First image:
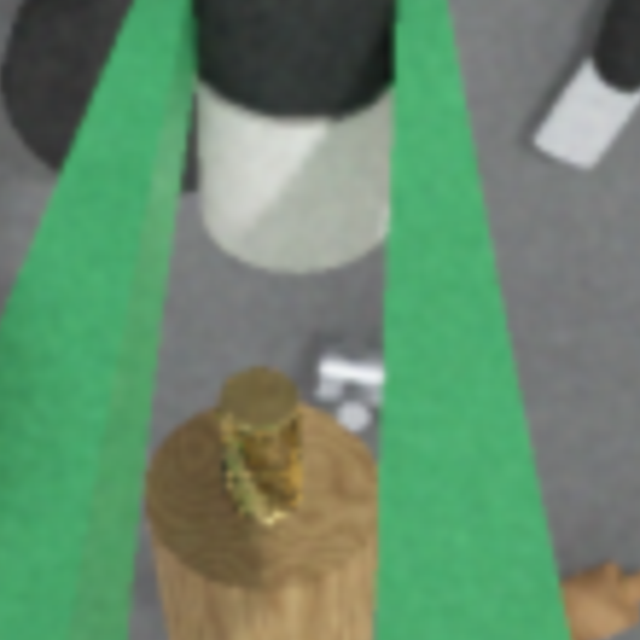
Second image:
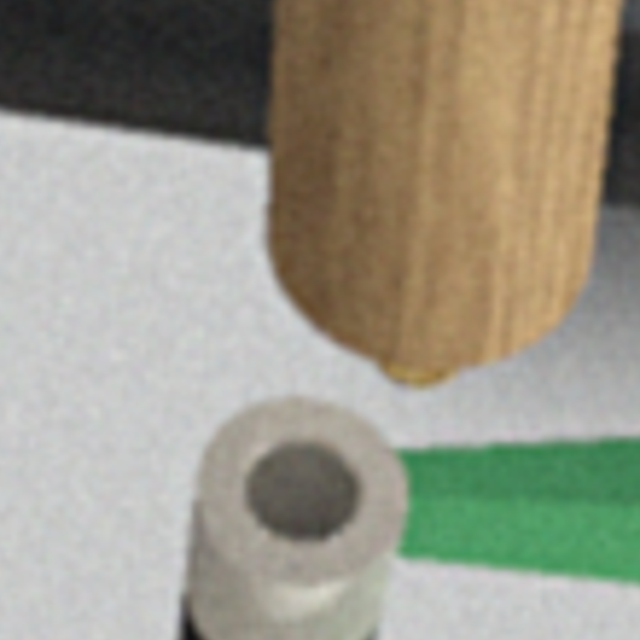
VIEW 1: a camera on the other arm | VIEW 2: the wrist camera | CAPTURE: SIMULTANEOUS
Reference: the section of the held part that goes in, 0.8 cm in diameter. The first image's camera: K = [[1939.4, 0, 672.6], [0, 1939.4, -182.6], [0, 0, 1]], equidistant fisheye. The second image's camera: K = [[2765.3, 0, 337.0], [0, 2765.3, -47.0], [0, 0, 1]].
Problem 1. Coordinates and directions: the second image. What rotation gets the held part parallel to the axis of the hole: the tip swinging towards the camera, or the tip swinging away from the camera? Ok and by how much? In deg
0°
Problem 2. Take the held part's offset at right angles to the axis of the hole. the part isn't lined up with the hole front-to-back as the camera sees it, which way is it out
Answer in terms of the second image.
back, away from the camera
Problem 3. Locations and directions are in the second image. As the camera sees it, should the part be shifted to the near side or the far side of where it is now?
the near side
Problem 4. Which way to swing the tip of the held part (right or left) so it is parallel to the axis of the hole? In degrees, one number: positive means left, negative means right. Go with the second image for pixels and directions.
4
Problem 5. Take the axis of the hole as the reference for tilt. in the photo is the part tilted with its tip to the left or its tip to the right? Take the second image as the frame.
right
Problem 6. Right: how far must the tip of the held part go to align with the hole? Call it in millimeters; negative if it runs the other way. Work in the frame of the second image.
-6.9
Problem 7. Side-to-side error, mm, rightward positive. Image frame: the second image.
6.9 mm
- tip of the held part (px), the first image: (259, 397)
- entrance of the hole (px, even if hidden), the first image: (297, 206)
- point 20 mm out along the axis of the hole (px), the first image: (299, 358)
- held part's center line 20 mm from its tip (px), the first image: (264, 517)
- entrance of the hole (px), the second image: (301, 489)
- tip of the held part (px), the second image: (418, 348)
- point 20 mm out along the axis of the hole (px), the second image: (324, 359)
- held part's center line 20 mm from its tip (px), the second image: (431, 194)
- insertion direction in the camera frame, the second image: [-0.10, 0.64, 0.76]
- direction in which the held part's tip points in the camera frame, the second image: [-0.02, 0.66, 0.75]
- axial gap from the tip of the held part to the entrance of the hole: 17.9 mm
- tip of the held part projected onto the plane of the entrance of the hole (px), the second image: (392, 463)
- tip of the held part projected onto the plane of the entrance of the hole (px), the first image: (254, 259)
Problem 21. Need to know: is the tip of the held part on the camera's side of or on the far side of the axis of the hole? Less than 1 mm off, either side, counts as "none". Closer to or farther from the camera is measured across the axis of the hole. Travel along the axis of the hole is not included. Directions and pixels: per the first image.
camera's side
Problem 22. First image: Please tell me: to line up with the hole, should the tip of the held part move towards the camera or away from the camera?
away
